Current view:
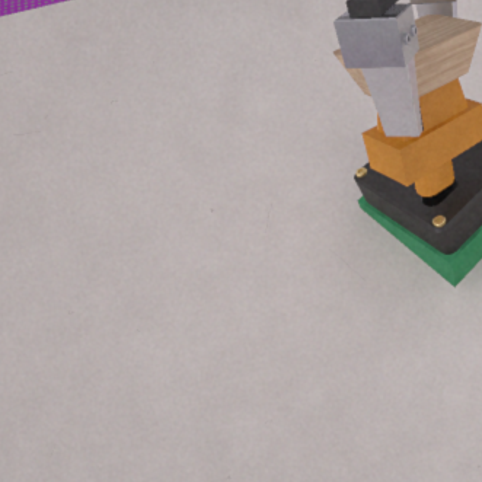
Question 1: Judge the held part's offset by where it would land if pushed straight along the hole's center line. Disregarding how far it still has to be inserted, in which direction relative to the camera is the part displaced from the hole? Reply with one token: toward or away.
toward
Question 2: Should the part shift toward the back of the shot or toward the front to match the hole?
Toward the back
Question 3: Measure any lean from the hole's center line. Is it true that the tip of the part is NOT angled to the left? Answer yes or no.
no
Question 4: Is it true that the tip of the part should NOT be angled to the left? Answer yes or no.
yes
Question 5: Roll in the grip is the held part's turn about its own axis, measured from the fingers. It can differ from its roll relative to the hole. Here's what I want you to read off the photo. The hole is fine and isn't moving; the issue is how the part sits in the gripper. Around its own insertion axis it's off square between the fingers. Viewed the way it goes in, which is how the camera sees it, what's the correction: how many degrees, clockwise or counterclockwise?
32 degrees counterclockwise
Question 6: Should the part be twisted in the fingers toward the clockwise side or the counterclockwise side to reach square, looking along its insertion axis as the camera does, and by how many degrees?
the counterclockwise side, 32 degrees
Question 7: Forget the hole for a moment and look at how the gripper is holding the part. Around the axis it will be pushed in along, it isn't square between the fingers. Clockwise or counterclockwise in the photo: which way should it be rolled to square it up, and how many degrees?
counterclockwise, 32 degrees
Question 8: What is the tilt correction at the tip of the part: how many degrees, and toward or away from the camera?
11° away from the camera
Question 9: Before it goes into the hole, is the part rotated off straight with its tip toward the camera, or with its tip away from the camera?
It's rotated with its tip toward the camera.
